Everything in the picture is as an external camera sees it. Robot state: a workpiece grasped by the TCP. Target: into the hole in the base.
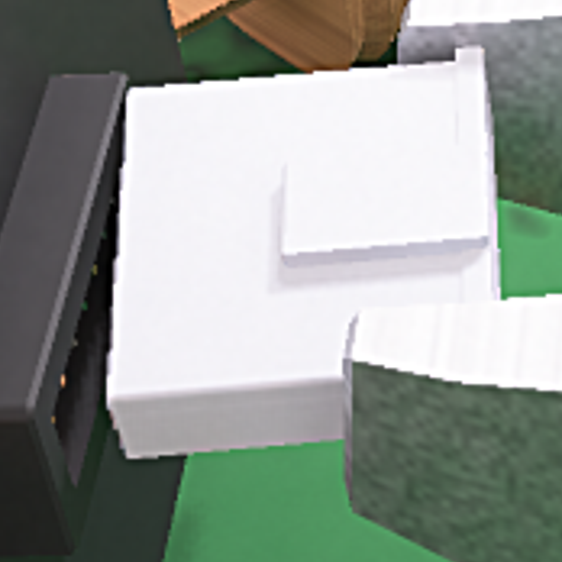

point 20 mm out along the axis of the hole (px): [371, 296]
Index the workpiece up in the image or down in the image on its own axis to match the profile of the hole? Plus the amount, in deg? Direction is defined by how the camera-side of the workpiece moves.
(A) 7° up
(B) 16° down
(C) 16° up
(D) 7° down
A
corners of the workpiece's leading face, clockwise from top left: [126, 85], [145, 150], [125, 463], [104, 400]
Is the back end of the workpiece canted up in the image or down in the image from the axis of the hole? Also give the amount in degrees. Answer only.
up, 3°
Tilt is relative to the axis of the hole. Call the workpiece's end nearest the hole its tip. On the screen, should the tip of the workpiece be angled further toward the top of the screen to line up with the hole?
Yes
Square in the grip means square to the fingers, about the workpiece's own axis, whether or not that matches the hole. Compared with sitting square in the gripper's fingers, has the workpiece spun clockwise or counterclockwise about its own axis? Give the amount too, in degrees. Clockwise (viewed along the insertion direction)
counterclockwise, 7°
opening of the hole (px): [104, 304]
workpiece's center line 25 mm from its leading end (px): [462, 238]
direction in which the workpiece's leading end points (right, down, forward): [-1.00, 0.09, -0.02]
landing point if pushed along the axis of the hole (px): [103, 269]
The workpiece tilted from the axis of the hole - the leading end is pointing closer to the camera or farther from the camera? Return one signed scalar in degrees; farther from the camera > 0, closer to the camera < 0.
-4
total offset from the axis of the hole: 3 mm
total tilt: 5°
